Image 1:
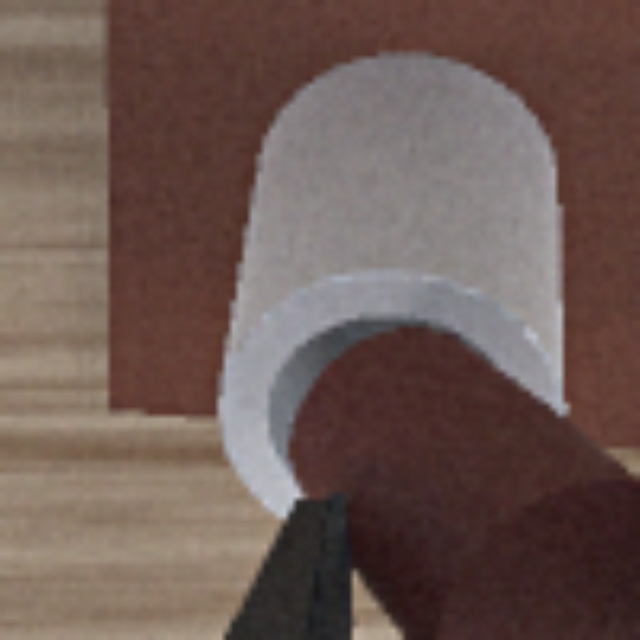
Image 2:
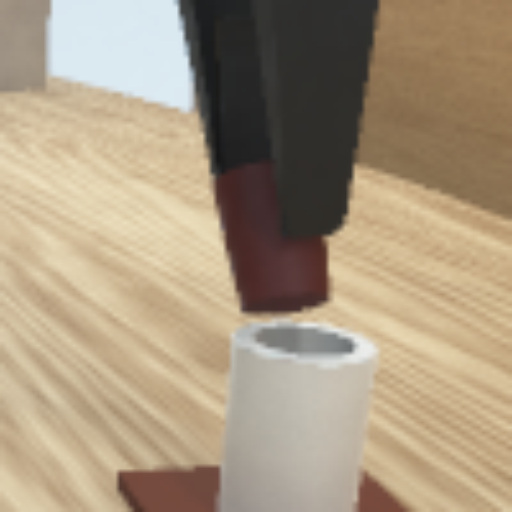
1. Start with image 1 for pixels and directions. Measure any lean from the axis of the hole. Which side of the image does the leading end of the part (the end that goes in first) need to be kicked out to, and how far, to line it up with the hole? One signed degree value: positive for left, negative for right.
-30°

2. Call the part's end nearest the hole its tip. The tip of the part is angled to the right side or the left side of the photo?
It is angled to the left side.

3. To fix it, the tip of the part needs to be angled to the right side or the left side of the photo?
It needs to be angled to the right side.

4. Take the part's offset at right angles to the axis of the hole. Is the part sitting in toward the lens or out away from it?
in

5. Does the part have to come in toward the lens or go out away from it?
out

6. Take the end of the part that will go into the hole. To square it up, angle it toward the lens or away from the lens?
Toward the lens

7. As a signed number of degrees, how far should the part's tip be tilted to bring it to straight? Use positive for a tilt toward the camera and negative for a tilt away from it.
+3°

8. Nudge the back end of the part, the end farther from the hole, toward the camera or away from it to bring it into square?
Away from it
